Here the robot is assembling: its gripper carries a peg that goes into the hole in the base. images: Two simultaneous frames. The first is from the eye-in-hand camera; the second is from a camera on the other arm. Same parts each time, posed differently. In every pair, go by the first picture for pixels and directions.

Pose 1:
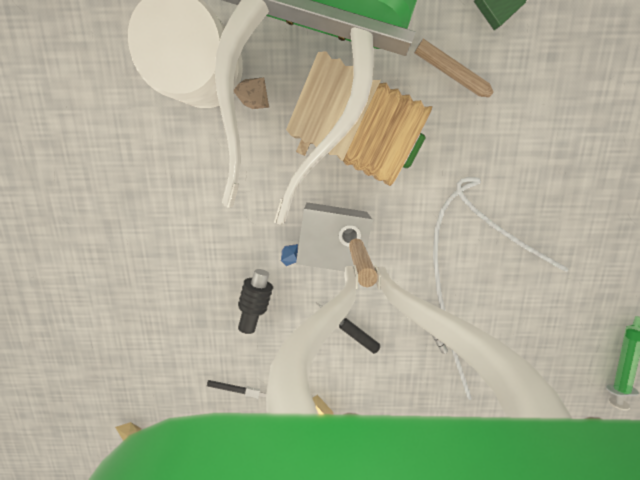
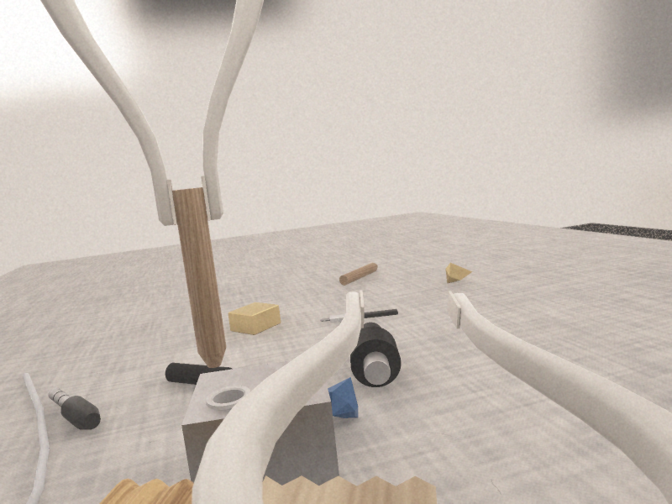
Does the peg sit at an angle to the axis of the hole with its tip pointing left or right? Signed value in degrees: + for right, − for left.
0
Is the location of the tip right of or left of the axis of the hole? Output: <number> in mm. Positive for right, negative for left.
+2
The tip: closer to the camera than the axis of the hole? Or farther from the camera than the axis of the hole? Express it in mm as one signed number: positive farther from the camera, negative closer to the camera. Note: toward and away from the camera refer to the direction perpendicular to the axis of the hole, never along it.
+3
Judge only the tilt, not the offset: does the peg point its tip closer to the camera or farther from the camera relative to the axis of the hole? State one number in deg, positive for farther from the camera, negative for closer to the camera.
0
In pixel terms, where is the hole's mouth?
(349, 236)
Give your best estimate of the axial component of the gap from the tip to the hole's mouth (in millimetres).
11 mm

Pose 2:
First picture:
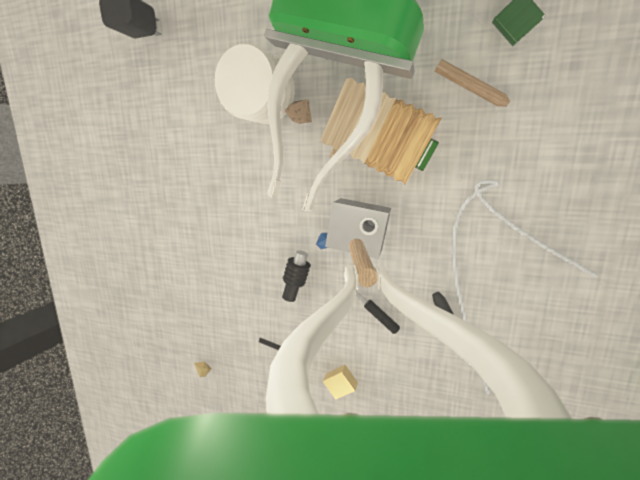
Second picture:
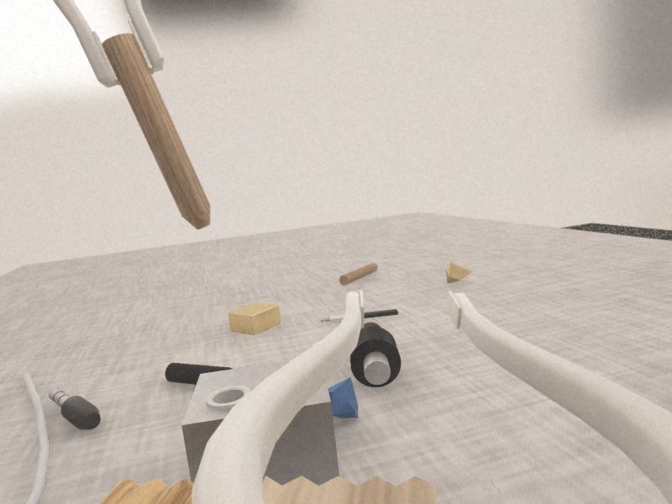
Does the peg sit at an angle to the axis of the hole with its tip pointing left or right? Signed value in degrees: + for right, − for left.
-16
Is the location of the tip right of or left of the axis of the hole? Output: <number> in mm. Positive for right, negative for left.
0
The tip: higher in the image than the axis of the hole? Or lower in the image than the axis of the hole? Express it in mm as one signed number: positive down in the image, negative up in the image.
0
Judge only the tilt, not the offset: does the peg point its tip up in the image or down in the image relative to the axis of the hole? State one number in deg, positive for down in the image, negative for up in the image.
-1
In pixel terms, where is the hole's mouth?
(368, 226)
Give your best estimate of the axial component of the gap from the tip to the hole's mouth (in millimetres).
61 mm
